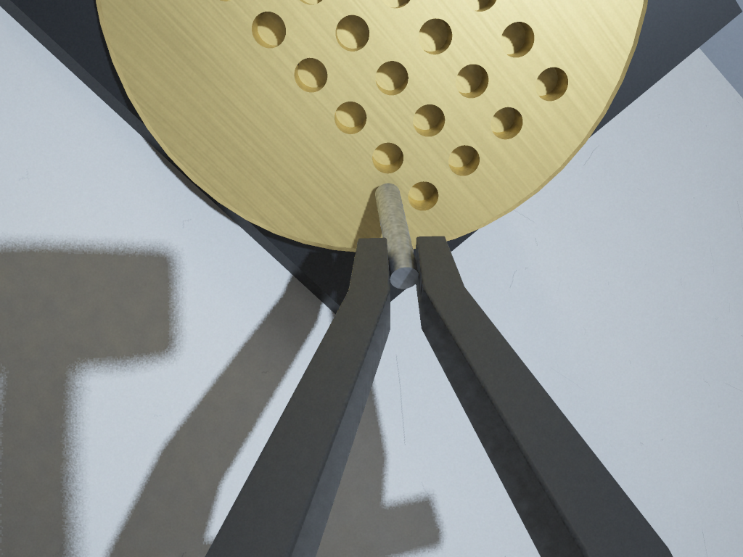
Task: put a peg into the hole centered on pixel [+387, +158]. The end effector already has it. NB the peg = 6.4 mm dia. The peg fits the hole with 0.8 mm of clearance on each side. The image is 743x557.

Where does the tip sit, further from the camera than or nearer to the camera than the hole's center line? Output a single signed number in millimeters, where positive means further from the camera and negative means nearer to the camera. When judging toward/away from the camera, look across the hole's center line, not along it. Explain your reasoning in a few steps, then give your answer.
Tip at (387, 193), hole at (387, 158)
Gap along the axis ≈ 3.0 mm
Pushed straight in, it lands at (386, 190)
Its miss has a component of 31.6 px further from the camera
Scale that way ≈ 3.76 px/mm
Offset = 31.6 / 3.76 = 8.4 mm
So: 8.4

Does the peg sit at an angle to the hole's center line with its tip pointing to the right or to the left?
Left

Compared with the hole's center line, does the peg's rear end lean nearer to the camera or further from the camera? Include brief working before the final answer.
Tip at (387, 193)
30 mm back along its center line: (403, 269)
If it were straight, that would be at (393, 234)
The difference has a component of 38.6 px further from the camera
At about 4.23 px/mm, that's 38.6 / 4.23 = 9.1 mm
Its rear end leans asin(9.1 / 30) = 18° that way, so its tip points nearer to the camera
So: Further

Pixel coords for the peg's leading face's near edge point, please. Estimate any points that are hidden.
(385, 183)

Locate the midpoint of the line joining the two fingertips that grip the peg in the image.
(401, 258)

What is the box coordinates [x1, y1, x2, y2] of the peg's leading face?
[375, 183, 399, 203]

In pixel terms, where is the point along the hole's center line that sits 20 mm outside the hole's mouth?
(391, 179)

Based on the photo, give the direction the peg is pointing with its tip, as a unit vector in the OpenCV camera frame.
[-0.10, -0.67, 0.74]

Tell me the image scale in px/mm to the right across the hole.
3.9
